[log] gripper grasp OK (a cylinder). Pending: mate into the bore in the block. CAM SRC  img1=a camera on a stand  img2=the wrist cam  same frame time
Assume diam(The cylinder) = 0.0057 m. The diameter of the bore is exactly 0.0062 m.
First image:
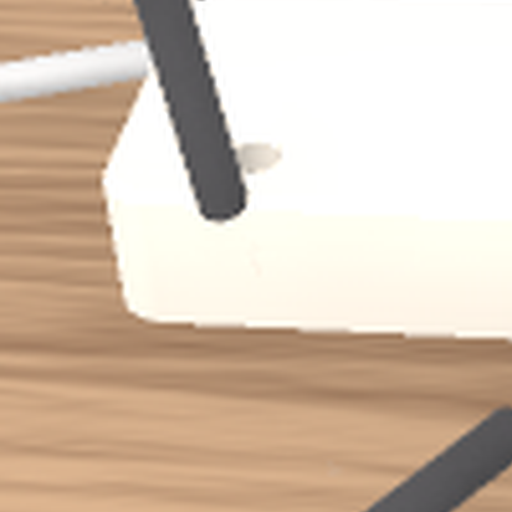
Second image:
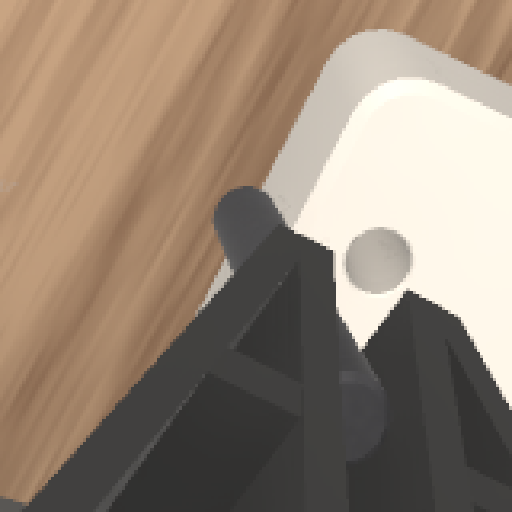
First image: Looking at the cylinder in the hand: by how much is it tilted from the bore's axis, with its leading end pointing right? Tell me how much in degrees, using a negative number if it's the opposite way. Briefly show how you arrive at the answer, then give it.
Leading end at (225, 208)
20 mm back along its center line: (179, 57)
If it were straight, that would be at (201, 56)
The difference has a component of 22.6 px left
At about 9.58 px/mm, that's 22.6 / 9.58 = 2.4 mm
Its tail end leans asin(2.4 / 20) = 7° that way, so its leading end points right
=> 7
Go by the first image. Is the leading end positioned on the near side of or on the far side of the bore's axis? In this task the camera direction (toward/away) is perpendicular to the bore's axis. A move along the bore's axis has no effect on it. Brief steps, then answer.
The first image: leading end at (225, 208), bore at (253, 156)
The second image: leading end at (244, 216), bore at (378, 262)
Let g be the gap along the axis, d the offset away from the first image's camera, and s the offset to the right in the first image
s ≈ -4.0 mm
In the first image it looks -5.3 mm out along the axis: 0.82 g + 0.57 d = -5.3
In the second image it looks -9.4 mm across the axis (right is positive): 0.85 d - 0.52 s = -9.4
Solving: g = 2.9 mm, d = -13.5 mm
=> Near side
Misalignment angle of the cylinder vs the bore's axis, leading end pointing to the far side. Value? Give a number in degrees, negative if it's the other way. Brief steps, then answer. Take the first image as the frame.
If it were straight, the cylinder would be seen about 54° from end-on
It's seen about 56° from end-on
Its tail end leans 56 - 54 = 2° to the far side, so its leading end points to the near side
=> -2
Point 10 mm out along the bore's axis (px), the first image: (243, 83)
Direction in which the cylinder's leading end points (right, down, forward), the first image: [0.18, 0.79, 0.59]
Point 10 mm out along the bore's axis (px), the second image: (398, 309)
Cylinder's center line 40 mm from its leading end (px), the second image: (326, 379)
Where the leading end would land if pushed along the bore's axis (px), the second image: (241, 204)
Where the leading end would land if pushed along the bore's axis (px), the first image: (228, 230)
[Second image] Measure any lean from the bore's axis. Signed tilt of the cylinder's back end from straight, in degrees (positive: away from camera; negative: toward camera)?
-5°
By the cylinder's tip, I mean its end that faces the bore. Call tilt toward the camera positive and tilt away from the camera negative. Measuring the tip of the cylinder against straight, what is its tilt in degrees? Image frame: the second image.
-5°
